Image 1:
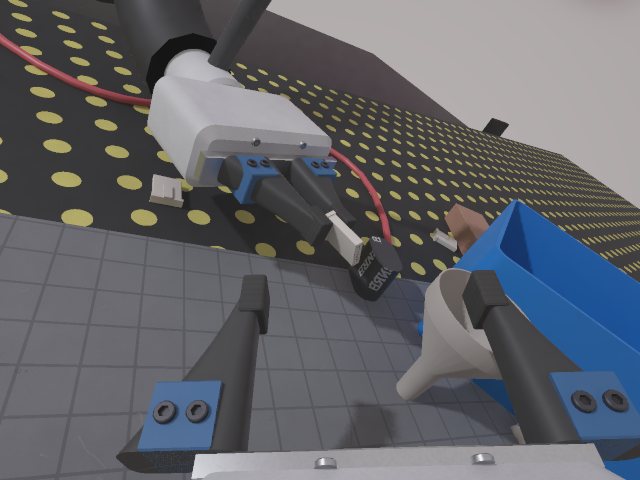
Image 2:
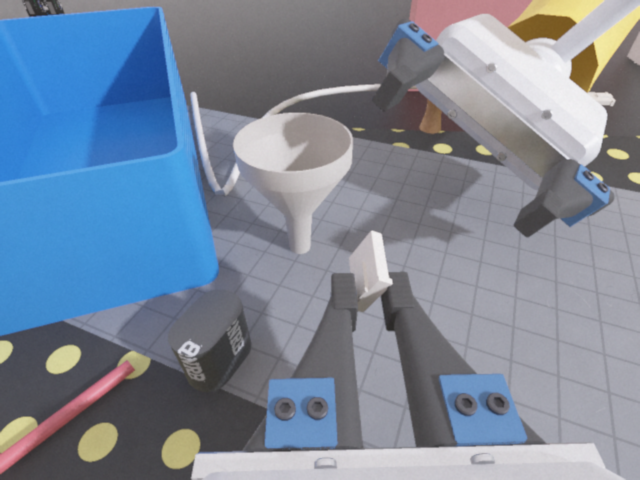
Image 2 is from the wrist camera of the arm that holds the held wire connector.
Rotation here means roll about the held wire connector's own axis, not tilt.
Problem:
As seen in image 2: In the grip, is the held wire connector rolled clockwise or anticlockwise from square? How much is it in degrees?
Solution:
26 deg clockwise
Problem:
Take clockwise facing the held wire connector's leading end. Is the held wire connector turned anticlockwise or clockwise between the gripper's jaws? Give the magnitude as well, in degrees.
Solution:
26 deg anticlockwise
